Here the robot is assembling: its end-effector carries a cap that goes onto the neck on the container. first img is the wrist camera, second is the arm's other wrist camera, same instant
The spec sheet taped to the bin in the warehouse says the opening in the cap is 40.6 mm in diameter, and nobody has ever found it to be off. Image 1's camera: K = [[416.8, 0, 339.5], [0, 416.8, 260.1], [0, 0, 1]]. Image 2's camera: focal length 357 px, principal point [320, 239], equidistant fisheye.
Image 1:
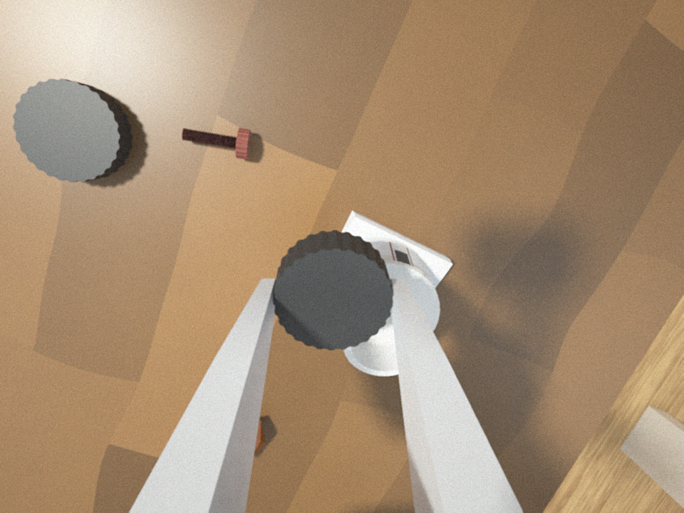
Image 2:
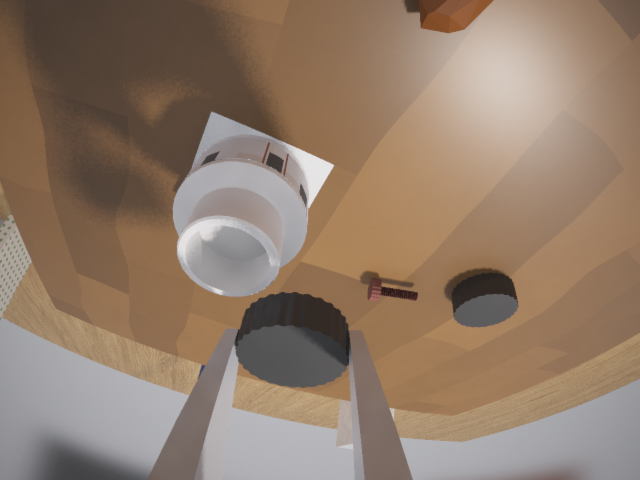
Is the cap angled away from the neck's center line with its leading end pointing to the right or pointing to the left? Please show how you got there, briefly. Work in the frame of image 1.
Leading end at [332, 280]
10 mm back along its center line: [333, 294]
If it were straight, that would be at [332, 294]
The difference has a component of 1.2 px to the right
At about 2.62 px/mm, that's 1.2 / 2.62 = 0.5 mm
Its back end leans asin(0.5 / 10) = 3° that way, so its leading end points to the left
So: left
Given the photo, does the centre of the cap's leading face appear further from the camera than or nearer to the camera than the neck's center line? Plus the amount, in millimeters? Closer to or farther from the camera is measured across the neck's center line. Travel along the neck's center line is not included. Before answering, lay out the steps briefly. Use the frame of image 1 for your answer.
Image 1: leading end at [332, 280], neck at [386, 344]
Image 2: leading end at [295, 328], neck at [226, 261]
Let g be the gap along the axis, d the offset away from image 1's camera, and s the offset to the right in image 1
s ≈ -20.6 mm
In image 1 it looks -27.5 mm out along the axis: 0.63 g + 0.77 d + 0.07 s = -27.5
In image 2 it looks 19.0 mm out along the axis: 0.69 g - 0.65 d + 0.33 s = 19.0
Solving: g = 3.1 mm, d = -36.4 mm
So: 36.4 mm nearer
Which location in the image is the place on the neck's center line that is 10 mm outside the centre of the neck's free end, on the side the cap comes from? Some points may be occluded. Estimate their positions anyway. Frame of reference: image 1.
[388, 359]
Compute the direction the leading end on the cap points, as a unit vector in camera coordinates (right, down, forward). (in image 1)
[-0.04, -0.47, 0.88]
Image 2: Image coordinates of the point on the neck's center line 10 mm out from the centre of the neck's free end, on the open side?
[221, 280]
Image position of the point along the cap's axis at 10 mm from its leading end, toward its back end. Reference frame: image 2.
[292, 348]
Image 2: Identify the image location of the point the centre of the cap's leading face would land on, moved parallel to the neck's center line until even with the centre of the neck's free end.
[295, 323]
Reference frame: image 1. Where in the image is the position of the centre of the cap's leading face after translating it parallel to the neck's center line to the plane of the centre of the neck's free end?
[332, 277]
